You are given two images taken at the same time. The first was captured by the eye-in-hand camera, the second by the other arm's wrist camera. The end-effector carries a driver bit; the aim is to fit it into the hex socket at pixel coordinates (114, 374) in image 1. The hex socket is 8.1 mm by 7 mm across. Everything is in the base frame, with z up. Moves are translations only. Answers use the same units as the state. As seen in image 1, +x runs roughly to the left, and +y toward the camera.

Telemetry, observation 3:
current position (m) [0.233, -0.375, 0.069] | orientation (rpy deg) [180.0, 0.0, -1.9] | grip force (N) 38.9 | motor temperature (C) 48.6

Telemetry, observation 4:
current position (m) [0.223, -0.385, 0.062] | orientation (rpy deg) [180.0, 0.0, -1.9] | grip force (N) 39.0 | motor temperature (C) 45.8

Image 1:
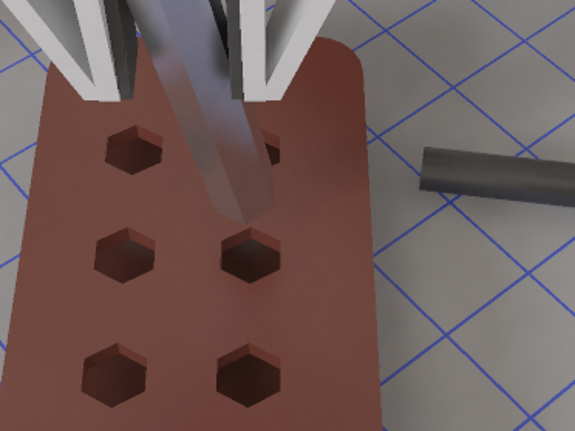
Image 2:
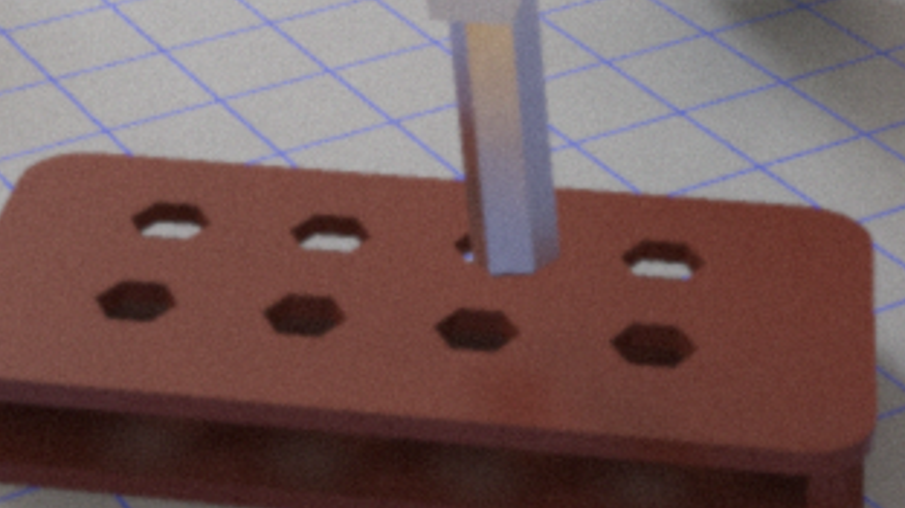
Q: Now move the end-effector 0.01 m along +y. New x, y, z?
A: [0.223, -0.375, 0.062]

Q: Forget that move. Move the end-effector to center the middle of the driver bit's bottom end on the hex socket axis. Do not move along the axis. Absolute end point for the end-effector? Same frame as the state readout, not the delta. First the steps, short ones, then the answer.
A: Now at [0.223, -0.385, 0.062]
Move by [0.015, 0.019, 0.000]
x: 0.223 + 0.015 = 0.238
y: -0.385 + 0.019 = -0.366
z: 0.062 + 0.000 = 0.062
Final answer: [0.238, -0.366, 0.062]
